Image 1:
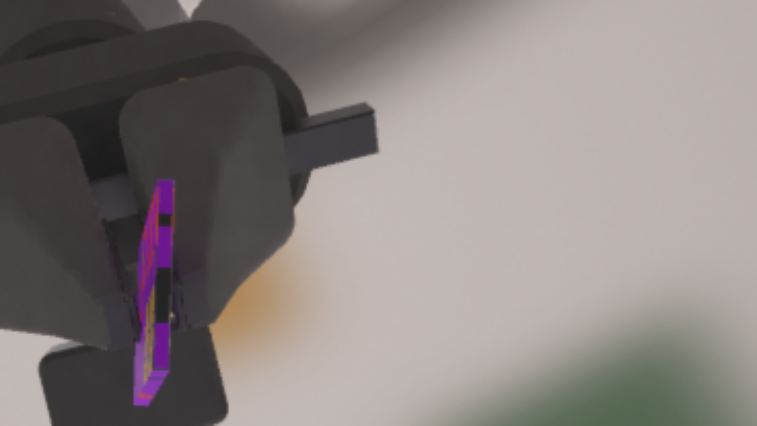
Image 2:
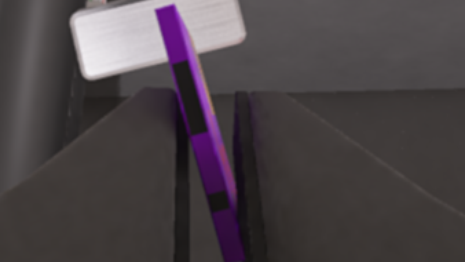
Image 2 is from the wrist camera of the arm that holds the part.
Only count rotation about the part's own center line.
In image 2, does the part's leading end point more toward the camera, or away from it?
away

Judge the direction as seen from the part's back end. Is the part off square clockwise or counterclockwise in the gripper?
counterclockwise

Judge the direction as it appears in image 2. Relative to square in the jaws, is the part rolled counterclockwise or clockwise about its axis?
counterclockwise

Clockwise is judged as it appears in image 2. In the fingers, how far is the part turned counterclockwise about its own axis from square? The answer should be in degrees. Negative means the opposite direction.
17

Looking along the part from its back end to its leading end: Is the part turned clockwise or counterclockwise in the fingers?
counterclockwise
